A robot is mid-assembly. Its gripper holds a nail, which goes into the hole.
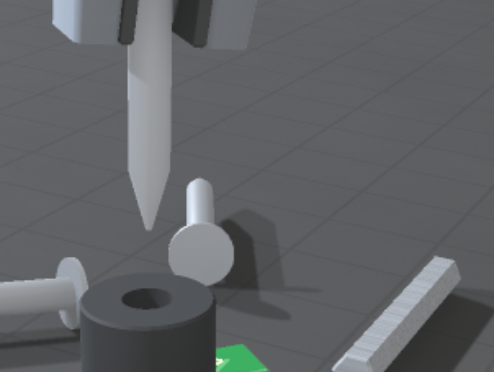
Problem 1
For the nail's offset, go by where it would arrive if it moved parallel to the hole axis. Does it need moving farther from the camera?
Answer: Yes.
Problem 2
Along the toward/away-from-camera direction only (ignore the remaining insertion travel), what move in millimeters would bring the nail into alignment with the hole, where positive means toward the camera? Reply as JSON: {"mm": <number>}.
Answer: {"mm": -1.2}
